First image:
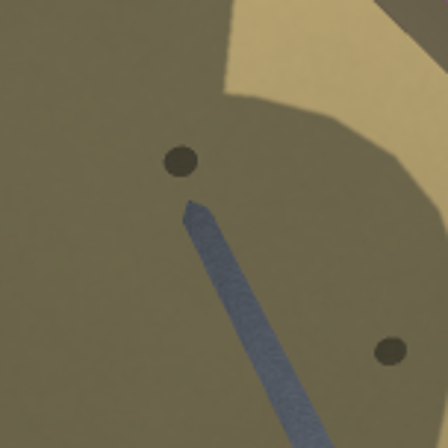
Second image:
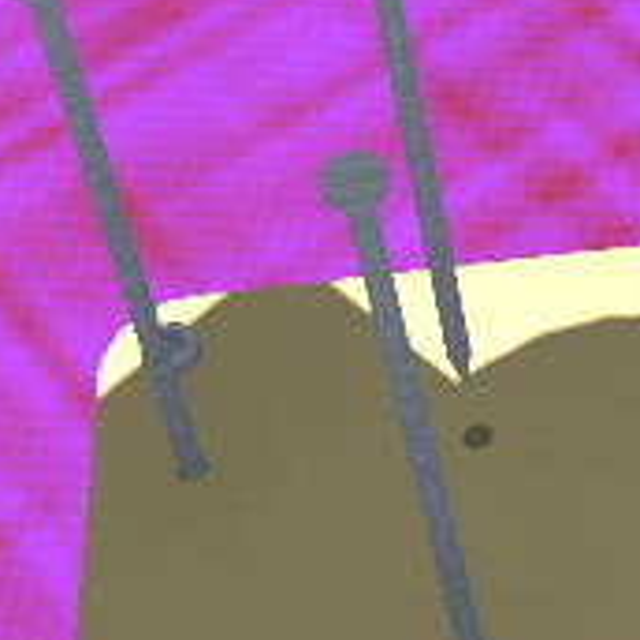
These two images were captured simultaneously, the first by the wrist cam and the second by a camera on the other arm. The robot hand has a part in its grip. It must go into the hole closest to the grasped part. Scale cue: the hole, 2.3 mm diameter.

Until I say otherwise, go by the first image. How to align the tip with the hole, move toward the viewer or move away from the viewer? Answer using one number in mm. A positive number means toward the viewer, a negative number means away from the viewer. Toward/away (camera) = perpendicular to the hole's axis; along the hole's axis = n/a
0.0
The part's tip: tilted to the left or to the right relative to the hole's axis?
Left
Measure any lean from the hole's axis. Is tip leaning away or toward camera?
away
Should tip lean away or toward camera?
toward
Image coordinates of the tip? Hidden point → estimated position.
(189, 202)
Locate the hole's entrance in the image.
(180, 161)
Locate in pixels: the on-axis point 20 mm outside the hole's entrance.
(212, 310)
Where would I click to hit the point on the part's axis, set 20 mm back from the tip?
(256, 334)
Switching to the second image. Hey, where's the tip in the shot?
(465, 383)
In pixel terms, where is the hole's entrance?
(477, 436)
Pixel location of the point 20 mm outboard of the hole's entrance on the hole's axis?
(434, 252)
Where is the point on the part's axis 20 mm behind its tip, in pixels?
(421, 167)
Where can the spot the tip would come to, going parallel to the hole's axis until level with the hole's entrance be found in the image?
(477, 436)
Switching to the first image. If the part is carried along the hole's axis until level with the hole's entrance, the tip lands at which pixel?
(180, 161)
